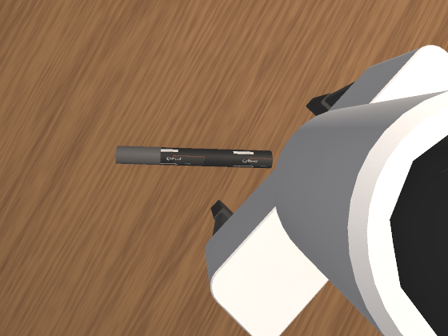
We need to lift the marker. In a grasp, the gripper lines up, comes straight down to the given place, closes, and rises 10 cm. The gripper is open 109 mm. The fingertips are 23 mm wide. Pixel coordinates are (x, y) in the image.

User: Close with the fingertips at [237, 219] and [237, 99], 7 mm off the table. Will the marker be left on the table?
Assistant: No.
